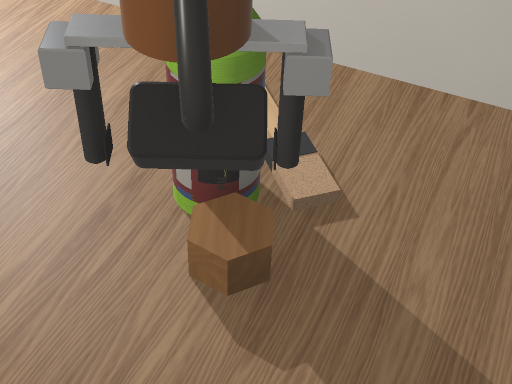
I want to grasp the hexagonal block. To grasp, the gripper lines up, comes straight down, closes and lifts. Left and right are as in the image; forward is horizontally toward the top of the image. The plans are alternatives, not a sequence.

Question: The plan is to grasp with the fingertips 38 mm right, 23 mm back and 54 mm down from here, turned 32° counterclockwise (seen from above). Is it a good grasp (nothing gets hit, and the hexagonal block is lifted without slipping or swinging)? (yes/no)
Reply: no

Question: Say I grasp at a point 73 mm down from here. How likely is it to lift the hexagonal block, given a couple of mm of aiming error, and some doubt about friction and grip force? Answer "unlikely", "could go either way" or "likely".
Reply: unlikely
